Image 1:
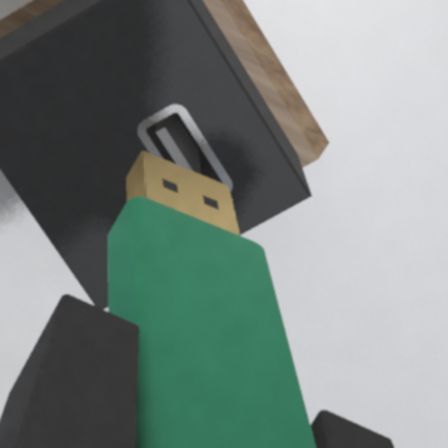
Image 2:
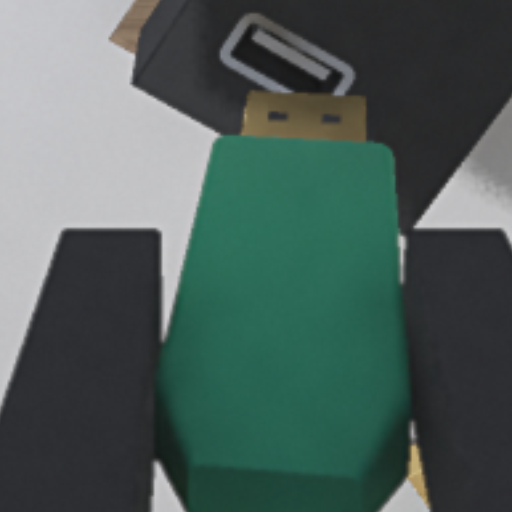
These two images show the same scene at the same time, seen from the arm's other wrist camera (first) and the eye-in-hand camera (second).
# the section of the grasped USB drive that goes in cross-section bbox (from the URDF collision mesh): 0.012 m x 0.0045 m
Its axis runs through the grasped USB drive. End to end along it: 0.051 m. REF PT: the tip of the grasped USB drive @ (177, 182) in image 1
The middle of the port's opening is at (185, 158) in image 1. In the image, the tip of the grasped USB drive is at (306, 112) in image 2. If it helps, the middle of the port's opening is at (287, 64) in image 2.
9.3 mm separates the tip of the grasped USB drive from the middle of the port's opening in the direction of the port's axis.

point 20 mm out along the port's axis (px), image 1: (190, 235)
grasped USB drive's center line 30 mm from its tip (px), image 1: (203, 363)
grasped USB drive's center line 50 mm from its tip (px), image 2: (275, 490)
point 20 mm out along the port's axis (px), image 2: (297, 168)
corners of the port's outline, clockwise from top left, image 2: (251, 20), (346, 74), (322, 108), (228, 55)
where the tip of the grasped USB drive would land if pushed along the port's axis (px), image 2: (301, 68)
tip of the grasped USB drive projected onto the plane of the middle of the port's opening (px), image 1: (176, 150)

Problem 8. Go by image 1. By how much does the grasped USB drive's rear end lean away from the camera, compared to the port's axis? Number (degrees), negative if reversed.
7

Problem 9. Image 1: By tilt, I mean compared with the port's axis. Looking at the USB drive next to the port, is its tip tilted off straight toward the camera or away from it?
Its tip is tilted off toward the camera.

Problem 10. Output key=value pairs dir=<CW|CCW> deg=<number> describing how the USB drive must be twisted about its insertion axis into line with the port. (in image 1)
dir=CW deg=32

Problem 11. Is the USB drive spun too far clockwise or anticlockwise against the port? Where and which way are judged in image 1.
anticlockwise

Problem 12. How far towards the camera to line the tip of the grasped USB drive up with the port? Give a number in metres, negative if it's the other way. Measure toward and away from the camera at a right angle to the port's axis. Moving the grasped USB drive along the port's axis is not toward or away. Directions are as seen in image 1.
-0.0012

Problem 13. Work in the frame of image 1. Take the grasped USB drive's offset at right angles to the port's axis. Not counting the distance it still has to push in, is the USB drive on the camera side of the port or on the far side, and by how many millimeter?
On the camera side, 1.2 mm.
